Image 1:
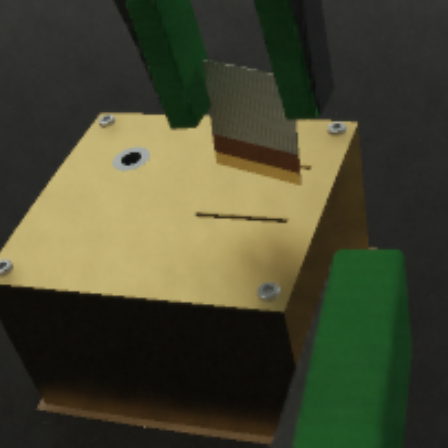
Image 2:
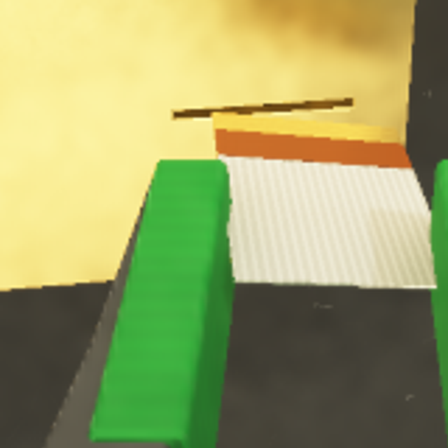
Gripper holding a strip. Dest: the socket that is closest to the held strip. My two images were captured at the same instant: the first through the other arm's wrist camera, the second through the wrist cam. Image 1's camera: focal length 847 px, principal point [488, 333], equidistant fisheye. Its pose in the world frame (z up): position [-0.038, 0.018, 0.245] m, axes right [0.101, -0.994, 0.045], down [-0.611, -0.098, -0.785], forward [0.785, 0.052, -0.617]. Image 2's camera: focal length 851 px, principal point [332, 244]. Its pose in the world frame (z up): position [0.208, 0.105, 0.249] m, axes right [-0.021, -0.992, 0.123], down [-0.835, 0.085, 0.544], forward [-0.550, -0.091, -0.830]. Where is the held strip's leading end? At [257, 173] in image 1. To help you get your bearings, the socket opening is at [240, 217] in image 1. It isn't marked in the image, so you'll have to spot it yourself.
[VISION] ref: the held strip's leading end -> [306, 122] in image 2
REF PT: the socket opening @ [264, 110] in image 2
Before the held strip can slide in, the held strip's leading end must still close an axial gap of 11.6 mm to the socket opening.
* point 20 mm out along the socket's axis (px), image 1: [227, 159]
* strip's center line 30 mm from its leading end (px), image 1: [247, 78]
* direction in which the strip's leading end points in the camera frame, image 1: [-0.08, 0.67, 0.74]
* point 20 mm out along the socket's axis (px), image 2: [273, 191]
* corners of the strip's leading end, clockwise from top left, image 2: [215, 112], [393, 127], [391, 131], [215, 116]
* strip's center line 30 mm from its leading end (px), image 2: [346, 266]
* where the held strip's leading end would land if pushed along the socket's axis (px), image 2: [298, 78]
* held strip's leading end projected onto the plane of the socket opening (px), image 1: [264, 206]
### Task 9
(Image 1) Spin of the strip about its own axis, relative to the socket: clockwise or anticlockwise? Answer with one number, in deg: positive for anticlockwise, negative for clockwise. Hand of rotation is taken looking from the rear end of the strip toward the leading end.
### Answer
-13
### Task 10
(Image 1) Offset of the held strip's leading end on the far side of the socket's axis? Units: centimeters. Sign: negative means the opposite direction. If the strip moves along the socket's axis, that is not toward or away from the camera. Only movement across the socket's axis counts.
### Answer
+0.2
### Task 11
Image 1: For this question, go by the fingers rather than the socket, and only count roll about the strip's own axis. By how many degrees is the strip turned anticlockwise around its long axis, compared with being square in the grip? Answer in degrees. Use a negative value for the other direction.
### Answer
-13
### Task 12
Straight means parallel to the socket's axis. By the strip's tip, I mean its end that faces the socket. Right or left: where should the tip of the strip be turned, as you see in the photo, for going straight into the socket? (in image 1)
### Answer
right
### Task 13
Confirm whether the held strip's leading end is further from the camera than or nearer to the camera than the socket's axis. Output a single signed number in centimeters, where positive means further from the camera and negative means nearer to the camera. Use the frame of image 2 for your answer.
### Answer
-0.5
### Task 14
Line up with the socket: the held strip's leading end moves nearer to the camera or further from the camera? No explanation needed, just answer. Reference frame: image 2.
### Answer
further
